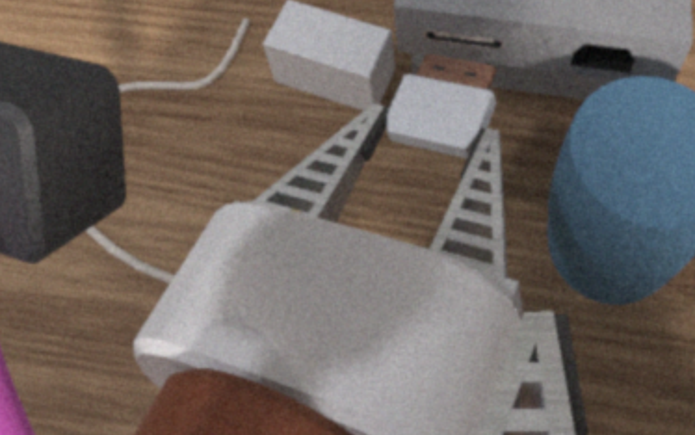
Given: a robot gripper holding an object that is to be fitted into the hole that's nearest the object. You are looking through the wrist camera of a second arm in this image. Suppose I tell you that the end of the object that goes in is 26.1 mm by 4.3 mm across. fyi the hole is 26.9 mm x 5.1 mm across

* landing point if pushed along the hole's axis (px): [463, 41]

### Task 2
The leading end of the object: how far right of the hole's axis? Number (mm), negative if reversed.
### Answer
+0.2
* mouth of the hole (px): [463, 39]
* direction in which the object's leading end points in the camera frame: [0.35, -0.77, 0.53]

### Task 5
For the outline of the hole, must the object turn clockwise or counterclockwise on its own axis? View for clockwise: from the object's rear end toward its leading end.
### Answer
clockwise

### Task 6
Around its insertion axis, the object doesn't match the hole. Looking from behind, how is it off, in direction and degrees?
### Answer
Counter-clockwise by 12°

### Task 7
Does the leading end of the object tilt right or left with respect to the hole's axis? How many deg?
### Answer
right, 11°

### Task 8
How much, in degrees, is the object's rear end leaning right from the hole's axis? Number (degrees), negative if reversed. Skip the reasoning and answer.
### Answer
-11
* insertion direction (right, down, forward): [0.17, -0.81, 0.55]
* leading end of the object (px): [460, 62]
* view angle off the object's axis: 60°
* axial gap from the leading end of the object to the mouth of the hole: 8.6 mm
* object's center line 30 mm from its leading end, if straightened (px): [447, 140]
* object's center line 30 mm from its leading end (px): [430, 136]
